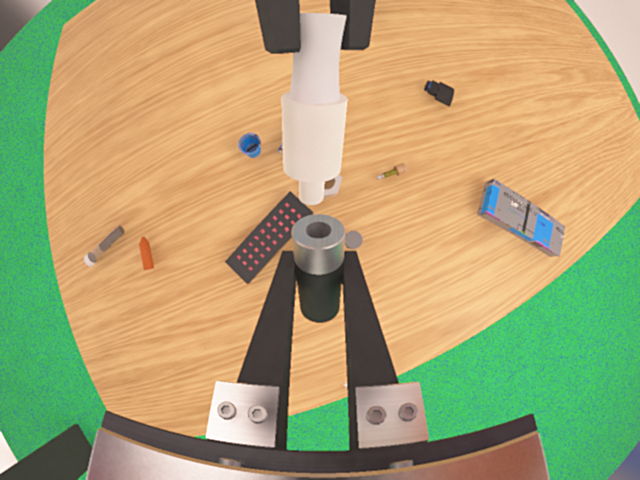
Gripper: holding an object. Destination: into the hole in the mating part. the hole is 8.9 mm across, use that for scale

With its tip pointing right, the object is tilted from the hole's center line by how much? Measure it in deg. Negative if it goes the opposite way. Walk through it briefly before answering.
Tip at (311, 197)
50 mm back along its center line: (317, 34)
If it were straight, that would be at (307, 34)
The difference has a component of 10.3 px right
At about 4.12 px/mm, that's 10.3 / 4.12 = 2.5 mm
Its tail end leans asin(2.5 / 50) = 3° that way, so its tip points left
Final answer: -3

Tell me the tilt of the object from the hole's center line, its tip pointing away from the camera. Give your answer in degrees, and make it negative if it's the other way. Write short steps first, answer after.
If it were straight, the object would be seen about 56° from end-on
It's seen about 54° from end-on
Its tail end leans 56 - 54 = 2° toward the camera, so its tip points away from the camera
Final answer: +2

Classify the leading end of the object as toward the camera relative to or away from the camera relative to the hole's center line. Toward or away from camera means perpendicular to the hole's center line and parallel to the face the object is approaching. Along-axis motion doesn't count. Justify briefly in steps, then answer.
Tip at (311, 197), hole at (318, 229)
Gap along the axis ≈ 11.3 mm
Pushed straight in, it lands at (312, 224)
Its miss has a component of 5.1 px away from the camera
Scale that way ≈ 1.86 px/mm
Offset = 5.1 / 1.86 = 2.7 mm
Final answer: away
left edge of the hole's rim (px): (305, 230)
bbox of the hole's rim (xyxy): [305, 221, 331, 238]
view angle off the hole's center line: 50°
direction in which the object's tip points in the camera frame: [-0.05, 0.71, 0.70]
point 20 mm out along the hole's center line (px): (317, 178)
